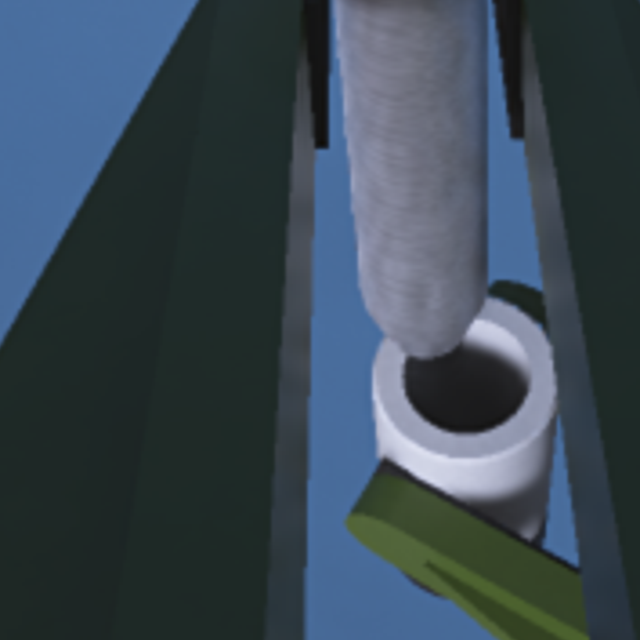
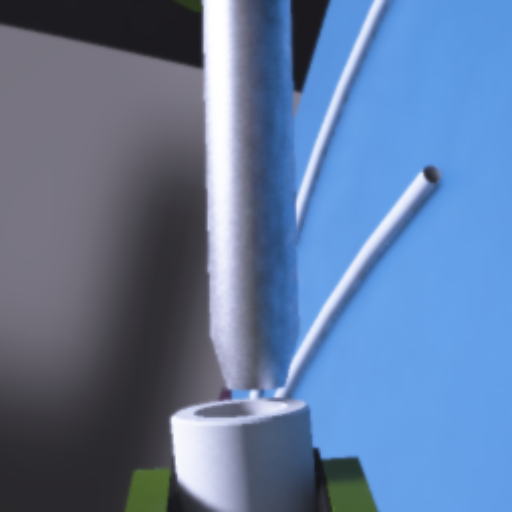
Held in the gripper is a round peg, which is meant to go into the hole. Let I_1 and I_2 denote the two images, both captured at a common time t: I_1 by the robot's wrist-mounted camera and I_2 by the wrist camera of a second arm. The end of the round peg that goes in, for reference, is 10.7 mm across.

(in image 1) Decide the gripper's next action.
Swing the round peg's back end 4.4 deg towards the camera, pivoting on its leading end. Move the round peg 3.4 mm right and 4.4 mm towards the camera. Then guide it straight in.
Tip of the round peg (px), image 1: (426, 322)
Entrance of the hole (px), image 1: (466, 375)
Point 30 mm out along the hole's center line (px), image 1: (467, 210)
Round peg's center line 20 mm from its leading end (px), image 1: (420, 195)
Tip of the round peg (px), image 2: (256, 387)
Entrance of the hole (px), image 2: (240, 409)
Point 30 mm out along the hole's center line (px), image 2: (217, 152)
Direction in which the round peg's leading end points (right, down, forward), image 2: [0.02, 1.00, 0.05]
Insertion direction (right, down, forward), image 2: [0.09, 0.99, 0.10]
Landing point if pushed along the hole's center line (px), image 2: (257, 401)
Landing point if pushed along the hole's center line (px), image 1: (426, 330)

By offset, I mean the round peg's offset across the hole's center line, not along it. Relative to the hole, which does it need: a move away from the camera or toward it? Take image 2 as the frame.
toward

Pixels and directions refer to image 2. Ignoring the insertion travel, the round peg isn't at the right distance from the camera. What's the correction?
Bring it closer to the camera.
